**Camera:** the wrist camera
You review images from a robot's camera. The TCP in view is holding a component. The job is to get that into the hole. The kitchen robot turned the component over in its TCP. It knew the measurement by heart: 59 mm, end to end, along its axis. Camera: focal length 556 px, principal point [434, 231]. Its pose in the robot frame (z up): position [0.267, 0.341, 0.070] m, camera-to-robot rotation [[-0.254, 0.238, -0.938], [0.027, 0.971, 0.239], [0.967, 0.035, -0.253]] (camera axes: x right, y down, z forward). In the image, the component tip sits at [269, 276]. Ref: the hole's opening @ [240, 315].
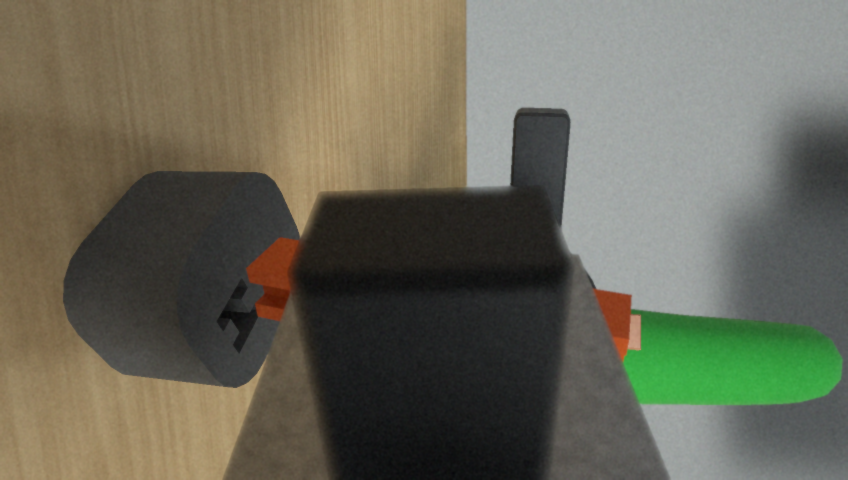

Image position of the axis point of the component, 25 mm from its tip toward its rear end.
[402, 301]
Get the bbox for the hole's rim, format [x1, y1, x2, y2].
[217, 281, 260, 350]
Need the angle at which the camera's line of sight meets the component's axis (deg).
58
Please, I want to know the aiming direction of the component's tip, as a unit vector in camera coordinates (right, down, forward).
[-0.95, -0.14, 0.29]
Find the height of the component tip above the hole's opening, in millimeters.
9.4
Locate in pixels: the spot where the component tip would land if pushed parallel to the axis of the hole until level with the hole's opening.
[222, 273]
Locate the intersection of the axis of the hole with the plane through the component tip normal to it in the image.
[284, 319]
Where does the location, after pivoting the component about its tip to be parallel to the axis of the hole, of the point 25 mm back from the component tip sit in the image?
[406, 284]
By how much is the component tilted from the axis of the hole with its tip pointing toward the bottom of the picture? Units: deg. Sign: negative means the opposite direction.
-6
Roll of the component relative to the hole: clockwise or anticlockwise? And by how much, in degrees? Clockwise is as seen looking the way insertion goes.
15° clockwise
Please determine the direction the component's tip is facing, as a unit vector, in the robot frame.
[-0.07, -0.09, -0.99]
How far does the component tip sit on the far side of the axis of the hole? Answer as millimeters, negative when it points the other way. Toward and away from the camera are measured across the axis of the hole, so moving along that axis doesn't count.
-7.1
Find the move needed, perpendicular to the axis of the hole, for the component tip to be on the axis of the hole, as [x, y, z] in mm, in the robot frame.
[-3.7, 9.6, 0.0]
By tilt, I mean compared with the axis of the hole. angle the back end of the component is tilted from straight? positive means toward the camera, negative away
+2°
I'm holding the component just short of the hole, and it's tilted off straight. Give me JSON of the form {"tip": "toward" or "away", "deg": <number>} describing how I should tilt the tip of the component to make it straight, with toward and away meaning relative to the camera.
{"tip": "toward", "deg": 2}
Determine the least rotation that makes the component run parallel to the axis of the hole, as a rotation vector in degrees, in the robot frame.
[5, -4, 0]
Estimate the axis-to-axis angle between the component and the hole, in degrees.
6
